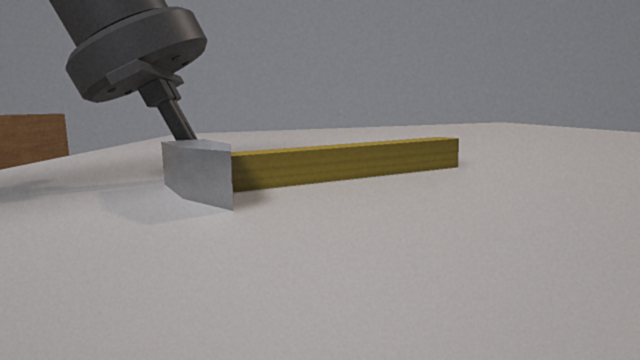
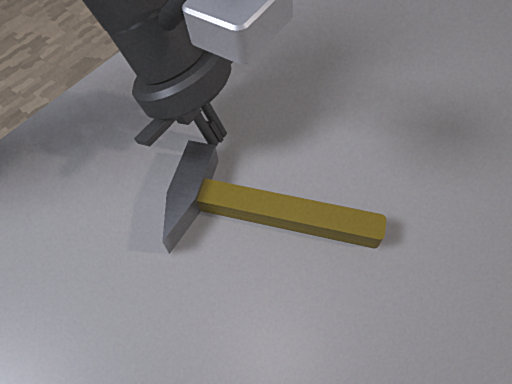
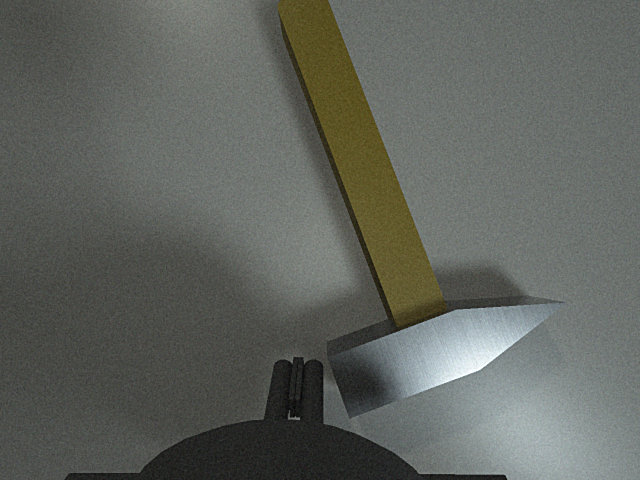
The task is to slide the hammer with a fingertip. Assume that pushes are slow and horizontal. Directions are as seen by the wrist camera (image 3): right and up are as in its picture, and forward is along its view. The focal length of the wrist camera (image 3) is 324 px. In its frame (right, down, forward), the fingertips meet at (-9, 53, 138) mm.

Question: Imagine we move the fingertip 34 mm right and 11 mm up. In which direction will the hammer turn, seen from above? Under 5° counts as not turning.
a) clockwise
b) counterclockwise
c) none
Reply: c

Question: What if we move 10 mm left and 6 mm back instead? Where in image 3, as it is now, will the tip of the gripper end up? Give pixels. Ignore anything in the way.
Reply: (272, 371)

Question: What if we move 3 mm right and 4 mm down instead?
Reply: (305, 374)

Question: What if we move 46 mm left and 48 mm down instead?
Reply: (189, 478)

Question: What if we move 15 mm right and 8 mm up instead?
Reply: (333, 346)

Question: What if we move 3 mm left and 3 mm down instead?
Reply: (290, 372)
